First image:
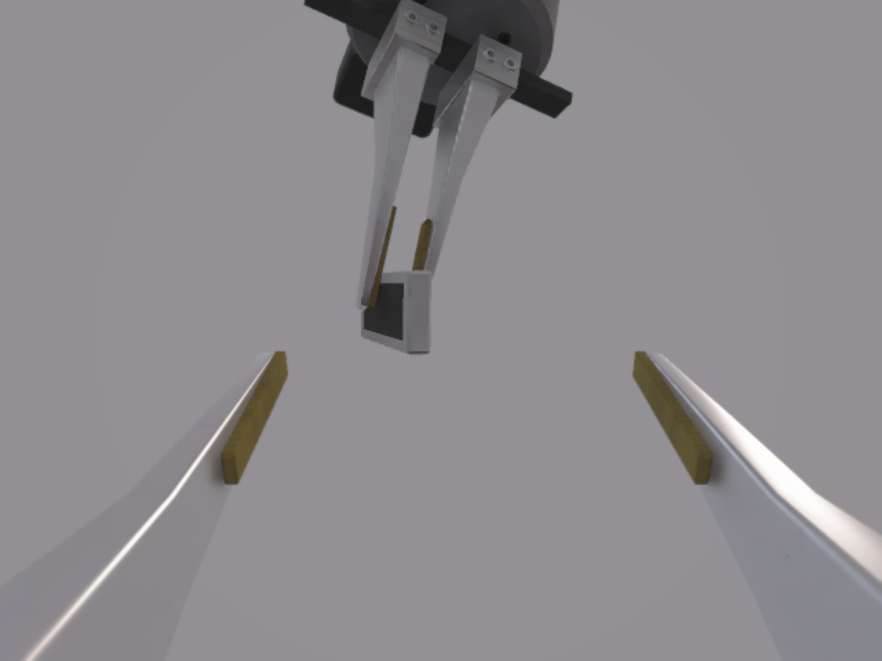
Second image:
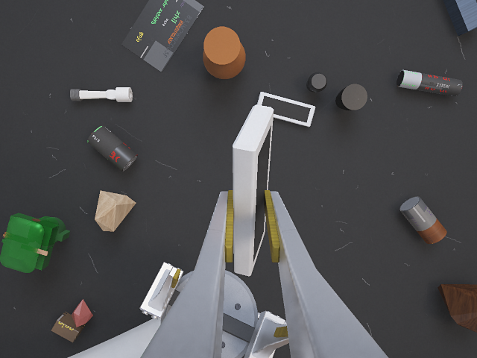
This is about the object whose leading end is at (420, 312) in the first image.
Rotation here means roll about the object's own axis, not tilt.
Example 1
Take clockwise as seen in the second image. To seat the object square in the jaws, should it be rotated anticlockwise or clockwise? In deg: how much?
17 deg anticlockwise

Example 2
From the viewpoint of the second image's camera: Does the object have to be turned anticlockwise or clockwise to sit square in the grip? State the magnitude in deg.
17 deg anticlockwise
